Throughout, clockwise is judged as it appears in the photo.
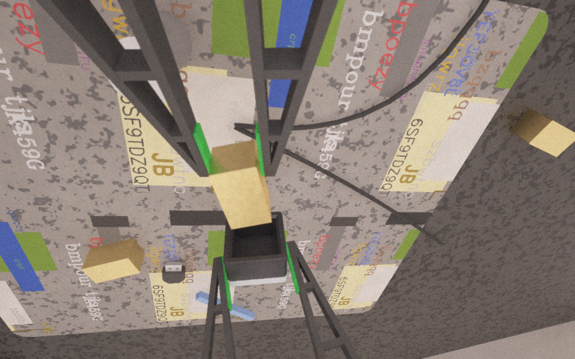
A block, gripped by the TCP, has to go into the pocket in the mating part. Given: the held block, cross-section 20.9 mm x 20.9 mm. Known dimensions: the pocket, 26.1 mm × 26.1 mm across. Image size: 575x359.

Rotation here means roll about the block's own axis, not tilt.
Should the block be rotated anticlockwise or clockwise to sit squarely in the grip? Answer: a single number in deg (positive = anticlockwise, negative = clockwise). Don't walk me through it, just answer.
-6
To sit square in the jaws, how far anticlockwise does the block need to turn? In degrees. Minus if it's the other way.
-6
